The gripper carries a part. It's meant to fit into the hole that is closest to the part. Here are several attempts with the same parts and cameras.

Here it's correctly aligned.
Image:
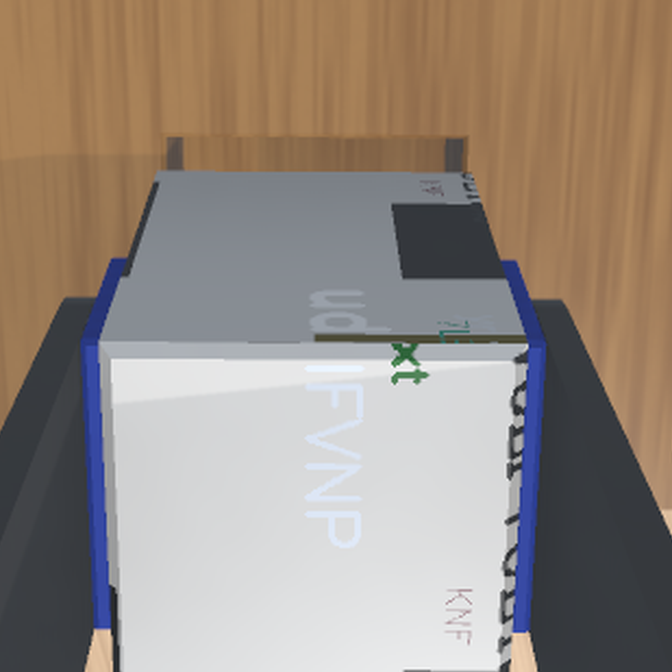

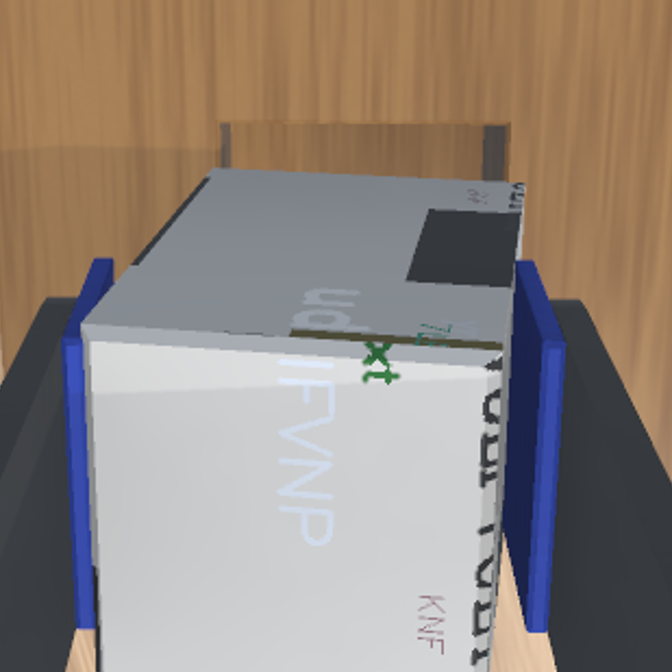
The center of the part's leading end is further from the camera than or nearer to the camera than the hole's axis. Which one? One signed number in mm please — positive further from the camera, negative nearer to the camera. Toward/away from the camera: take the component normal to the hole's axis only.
0.0
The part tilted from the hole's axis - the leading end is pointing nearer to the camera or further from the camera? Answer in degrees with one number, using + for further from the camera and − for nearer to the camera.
2
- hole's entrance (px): [360, 260]
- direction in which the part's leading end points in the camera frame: [0.16, -0.32, 0.93]
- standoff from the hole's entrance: 16.0 mm

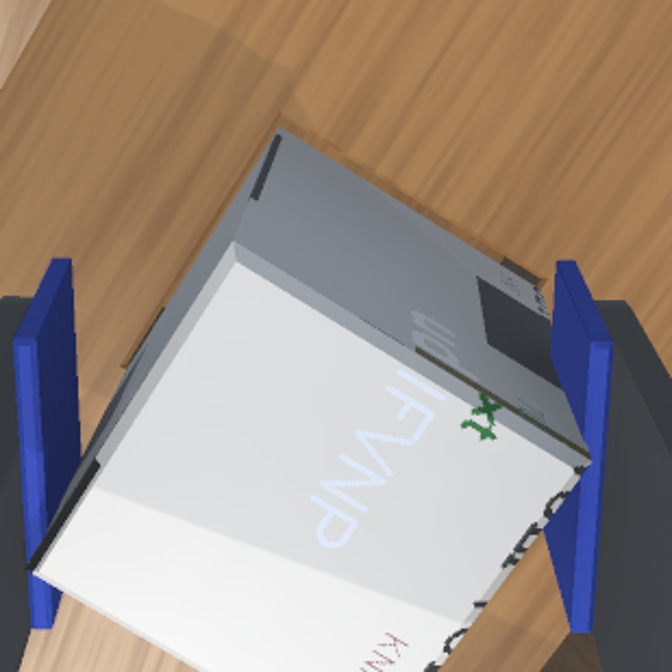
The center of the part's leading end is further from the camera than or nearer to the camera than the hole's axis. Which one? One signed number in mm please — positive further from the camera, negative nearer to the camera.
-0.1
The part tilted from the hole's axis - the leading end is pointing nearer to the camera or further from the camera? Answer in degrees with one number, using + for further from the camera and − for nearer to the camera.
0
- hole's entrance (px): [330, 323]
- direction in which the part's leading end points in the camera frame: [0.06, -0.27, 0.96]
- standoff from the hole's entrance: 2.6 mm

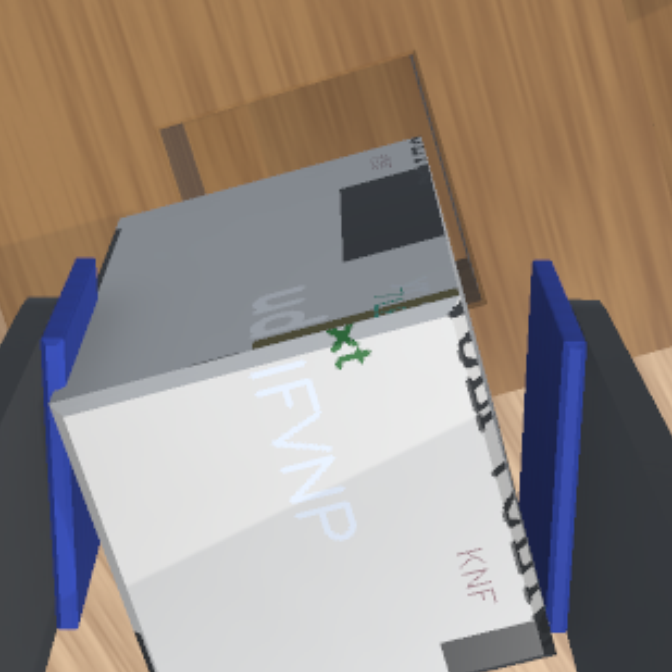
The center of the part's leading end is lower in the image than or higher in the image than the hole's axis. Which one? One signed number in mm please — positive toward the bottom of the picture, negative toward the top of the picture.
2.9
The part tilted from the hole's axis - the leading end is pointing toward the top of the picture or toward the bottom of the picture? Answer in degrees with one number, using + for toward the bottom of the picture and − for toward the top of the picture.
-5
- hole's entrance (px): [322, 217]
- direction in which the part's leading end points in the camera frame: [0.00, -0.34, 0.94]
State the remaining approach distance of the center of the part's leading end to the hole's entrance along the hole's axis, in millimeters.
Unclear when looking along the axis: roughly 21 to 39 mm. A look from the side would help.
